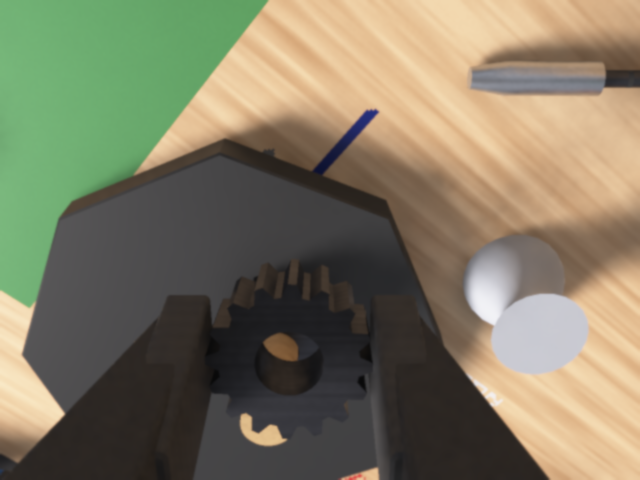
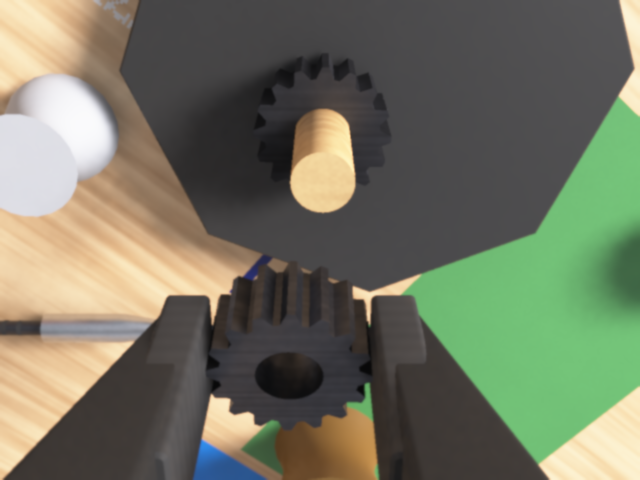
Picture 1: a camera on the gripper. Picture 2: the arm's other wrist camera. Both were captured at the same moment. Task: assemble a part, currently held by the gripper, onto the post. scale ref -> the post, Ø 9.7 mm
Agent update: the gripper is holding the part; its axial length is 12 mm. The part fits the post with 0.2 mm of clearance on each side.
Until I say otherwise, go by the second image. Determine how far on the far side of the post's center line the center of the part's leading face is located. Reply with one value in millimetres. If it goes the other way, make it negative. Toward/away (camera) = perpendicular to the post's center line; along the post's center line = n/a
22.5

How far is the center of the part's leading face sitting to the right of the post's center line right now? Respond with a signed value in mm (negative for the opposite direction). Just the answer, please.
-4.1

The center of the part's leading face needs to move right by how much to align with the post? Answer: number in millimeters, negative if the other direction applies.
4.1

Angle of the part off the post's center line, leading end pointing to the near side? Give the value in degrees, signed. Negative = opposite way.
10
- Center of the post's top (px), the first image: (267, 424)
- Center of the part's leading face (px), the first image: (292, 332)
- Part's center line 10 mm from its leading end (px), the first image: (289, 359)
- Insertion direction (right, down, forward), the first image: [0.00, -0.44, 0.90]
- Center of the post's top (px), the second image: (322, 182)
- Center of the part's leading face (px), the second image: (291, 321)
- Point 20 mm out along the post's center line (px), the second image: (323, 242)
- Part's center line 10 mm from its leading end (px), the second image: (289, 367)
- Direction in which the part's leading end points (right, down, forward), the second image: [0.00, -0.60, 0.80]
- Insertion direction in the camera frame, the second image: [0.00, -0.44, 0.90]
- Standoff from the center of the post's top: 3.7 mm
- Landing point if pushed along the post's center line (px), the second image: (292, 309)
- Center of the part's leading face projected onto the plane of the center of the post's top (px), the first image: (293, 319)

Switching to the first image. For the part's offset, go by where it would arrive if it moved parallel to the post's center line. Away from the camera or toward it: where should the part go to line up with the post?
Away from it

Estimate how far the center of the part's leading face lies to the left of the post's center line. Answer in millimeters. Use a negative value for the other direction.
-2.9

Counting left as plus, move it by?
2.9 mm
